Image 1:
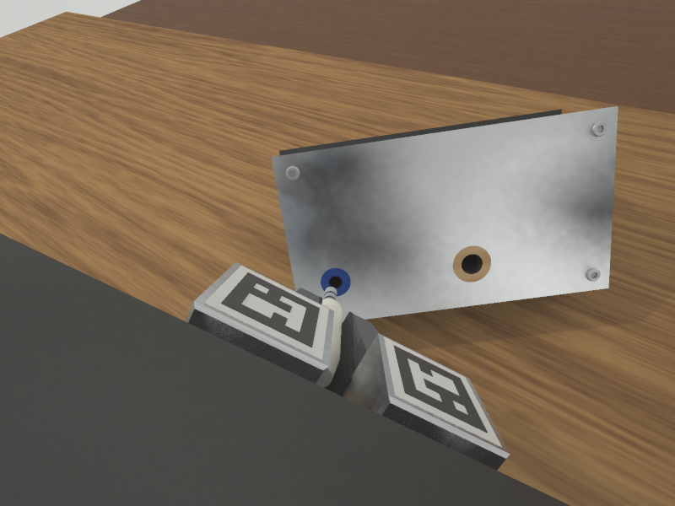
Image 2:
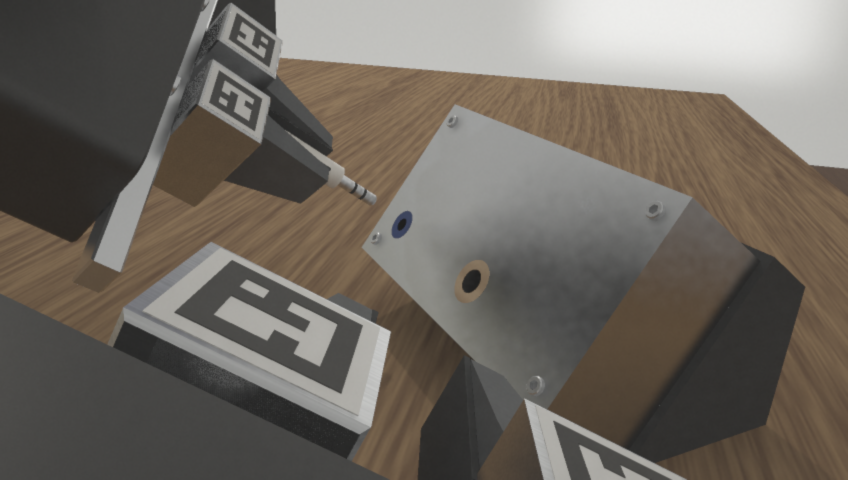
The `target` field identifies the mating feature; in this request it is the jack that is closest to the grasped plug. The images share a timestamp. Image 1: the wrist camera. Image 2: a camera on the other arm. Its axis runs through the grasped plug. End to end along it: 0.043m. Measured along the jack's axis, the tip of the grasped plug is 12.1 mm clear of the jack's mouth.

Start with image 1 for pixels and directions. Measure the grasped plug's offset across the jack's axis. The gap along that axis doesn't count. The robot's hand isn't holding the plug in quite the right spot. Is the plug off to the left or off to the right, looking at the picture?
It's off to the left.
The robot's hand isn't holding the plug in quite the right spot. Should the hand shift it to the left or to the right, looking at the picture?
It should shift it to the right.
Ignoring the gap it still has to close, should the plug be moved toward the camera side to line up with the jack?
No
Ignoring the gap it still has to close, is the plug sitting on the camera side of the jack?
Yes
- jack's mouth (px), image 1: (335, 282)
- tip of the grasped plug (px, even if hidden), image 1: (330, 291)
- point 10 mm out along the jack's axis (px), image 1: (335, 293)
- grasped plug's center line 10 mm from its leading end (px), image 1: (329, 305)
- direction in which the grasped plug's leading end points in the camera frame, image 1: [0.03, -0.25, 0.97]
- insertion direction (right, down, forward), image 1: [0.00, -0.26, 0.97]
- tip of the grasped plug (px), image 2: (373, 201)
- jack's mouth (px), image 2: (401, 224)
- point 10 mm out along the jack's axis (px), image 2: (377, 210)
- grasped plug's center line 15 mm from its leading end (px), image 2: (334, 176)
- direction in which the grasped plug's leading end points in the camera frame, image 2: [0.71, 0.45, 0.54]
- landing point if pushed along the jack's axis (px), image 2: (403, 219)
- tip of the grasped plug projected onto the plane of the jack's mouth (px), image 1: (331, 278)
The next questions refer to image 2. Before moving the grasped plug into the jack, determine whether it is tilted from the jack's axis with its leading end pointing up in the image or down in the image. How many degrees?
down, 1 degree
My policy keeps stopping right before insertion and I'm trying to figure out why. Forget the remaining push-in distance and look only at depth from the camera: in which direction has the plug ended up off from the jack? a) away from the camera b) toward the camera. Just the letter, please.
a
